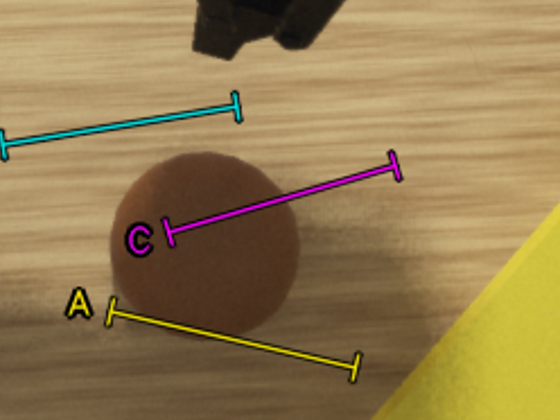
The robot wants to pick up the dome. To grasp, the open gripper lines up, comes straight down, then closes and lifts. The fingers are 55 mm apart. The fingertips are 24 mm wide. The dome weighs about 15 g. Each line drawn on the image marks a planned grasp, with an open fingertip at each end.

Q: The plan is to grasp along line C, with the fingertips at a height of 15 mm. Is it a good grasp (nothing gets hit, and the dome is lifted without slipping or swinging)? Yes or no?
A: No
